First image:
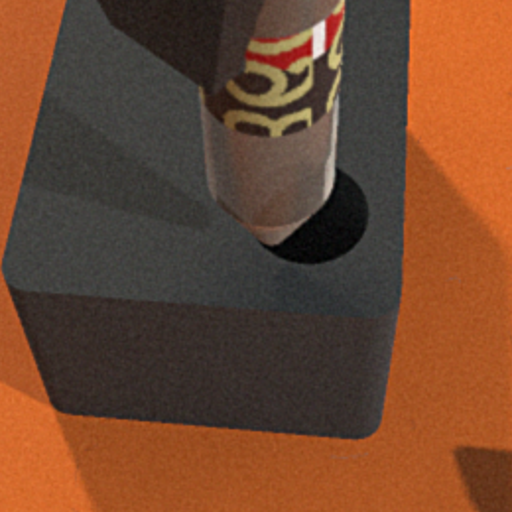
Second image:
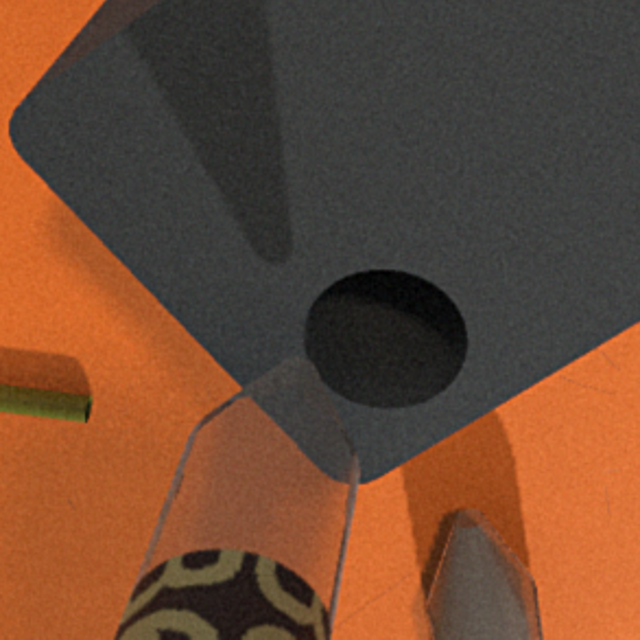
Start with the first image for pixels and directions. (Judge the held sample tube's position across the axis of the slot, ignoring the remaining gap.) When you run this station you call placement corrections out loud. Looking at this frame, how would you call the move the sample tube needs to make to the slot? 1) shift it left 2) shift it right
2
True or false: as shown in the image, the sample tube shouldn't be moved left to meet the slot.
True
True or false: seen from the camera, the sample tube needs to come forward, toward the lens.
False
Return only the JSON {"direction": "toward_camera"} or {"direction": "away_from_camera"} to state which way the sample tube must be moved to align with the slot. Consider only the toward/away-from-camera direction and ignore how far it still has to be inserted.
{"direction": "away_from_camera"}
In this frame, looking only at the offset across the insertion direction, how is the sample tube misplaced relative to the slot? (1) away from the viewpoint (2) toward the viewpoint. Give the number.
2
